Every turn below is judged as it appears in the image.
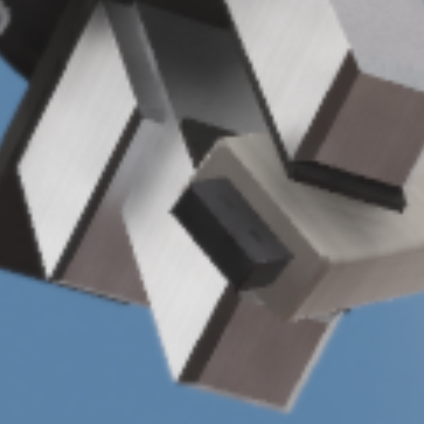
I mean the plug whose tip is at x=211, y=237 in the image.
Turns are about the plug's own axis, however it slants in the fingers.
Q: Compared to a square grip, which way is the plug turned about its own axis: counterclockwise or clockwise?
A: Clockwise
